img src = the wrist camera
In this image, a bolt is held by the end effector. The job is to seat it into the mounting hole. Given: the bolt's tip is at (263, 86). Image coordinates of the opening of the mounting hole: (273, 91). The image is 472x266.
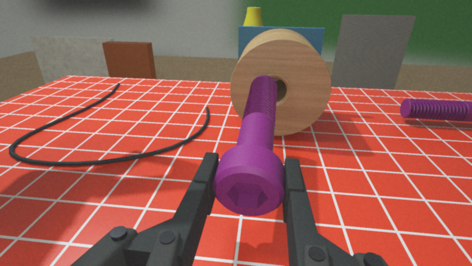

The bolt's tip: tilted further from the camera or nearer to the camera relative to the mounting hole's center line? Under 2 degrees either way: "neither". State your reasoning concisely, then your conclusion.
If it were straight, the bolt would be seen about 18° from end-on
It's seen about 26° from end-on
Its back end leans 26 - 18 = 8° further from the camera, so its tip points nearer to the camera
So: nearer

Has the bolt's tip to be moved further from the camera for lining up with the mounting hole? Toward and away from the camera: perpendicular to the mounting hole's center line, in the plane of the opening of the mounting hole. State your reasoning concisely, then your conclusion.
Tip at (263, 86), mounting hole at (273, 91)
Gap along the axis ≈ 13.6 mm
Pushed straight in, it lands at (264, 81)
Its miss has a component of 9.5 px nearer to the camera
Scale that way ≈ 1.22 px/mm
Offset = 9.5 / 1.22 = 7.8 mm
So: yes
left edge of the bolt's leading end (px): (251, 86)
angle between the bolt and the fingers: 9 degrees
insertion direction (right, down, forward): [0.12, -0.46, 0.88]
